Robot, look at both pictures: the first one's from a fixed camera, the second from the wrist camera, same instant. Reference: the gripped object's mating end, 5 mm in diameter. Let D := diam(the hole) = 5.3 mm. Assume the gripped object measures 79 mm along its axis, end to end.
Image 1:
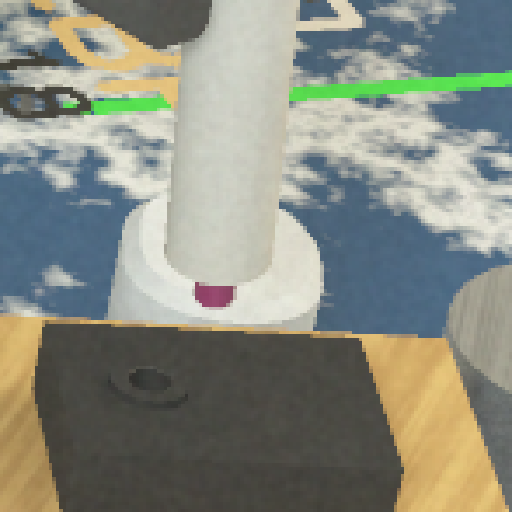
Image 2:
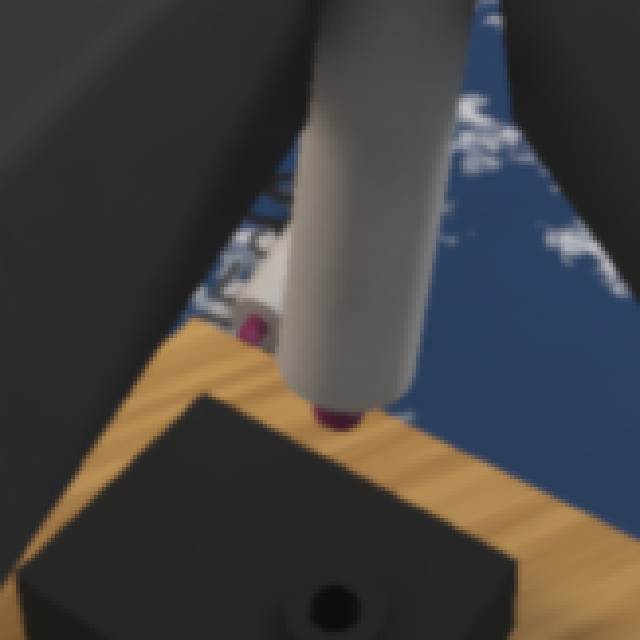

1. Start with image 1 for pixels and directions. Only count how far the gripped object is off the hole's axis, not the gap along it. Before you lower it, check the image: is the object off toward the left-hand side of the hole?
No

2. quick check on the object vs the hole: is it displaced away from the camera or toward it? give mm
toward the camera, 6 mm

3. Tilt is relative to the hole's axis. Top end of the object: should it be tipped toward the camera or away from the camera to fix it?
away

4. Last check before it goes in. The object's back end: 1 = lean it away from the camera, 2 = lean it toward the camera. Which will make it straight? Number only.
1

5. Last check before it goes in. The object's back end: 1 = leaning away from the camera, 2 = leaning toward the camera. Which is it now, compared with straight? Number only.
2

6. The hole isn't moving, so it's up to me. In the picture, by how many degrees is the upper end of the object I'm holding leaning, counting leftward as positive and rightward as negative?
5°

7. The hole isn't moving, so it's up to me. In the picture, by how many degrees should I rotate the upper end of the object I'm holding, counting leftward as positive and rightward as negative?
-5°
